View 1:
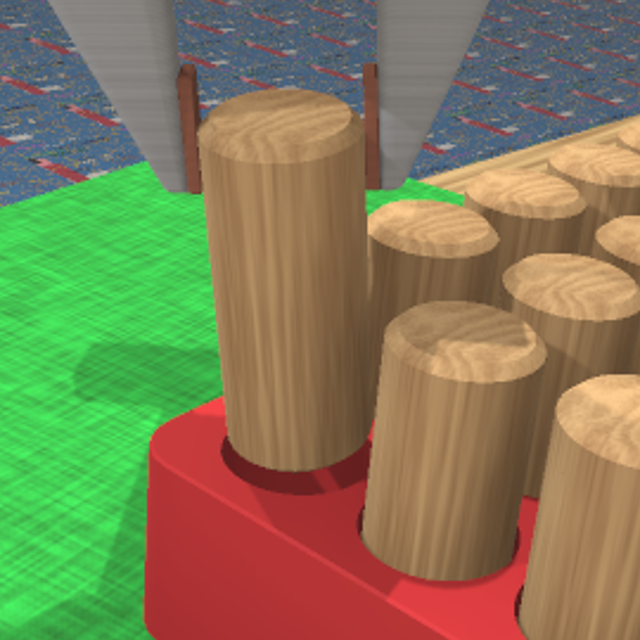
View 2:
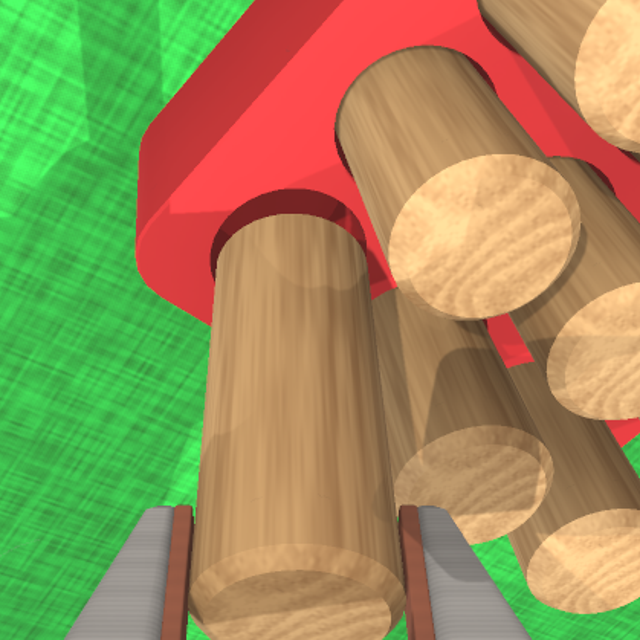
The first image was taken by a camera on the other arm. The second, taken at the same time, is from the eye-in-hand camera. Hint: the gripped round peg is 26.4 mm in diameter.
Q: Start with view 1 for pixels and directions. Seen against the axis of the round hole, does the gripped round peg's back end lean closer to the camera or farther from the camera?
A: Closer

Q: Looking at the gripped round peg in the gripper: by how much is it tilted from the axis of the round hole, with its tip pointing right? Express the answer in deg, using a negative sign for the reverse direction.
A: 7

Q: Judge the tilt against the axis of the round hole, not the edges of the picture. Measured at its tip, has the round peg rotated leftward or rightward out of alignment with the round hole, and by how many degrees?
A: Rightward, 7°

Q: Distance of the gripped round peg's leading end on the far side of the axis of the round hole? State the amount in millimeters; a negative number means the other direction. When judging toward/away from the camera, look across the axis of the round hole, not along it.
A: 1

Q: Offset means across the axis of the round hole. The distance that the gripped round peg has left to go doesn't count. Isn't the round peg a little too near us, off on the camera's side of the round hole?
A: No
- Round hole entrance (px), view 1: (299, 451)
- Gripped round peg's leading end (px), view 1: (301, 432)
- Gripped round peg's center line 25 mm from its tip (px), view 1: (293, 320)
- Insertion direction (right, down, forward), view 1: [-0.14, 0.91, 0.39]
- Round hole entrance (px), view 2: (289, 257)
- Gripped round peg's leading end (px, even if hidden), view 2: (291, 265)
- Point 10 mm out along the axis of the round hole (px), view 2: (296, 289)
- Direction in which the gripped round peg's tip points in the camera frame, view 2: [0.00, -0.59, 0.81]
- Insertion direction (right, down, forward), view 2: [-0.12, -0.48, 0.87]
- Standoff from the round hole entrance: 4 mm
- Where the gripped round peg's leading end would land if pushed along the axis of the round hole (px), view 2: (289, 254)
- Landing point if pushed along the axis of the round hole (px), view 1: (299, 449)
